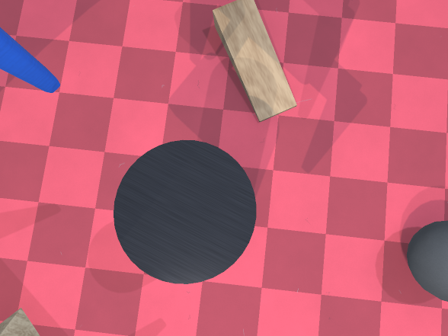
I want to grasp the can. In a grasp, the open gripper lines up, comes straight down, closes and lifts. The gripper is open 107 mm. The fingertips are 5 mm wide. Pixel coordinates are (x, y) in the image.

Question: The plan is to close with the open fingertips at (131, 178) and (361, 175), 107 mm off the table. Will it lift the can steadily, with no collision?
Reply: No
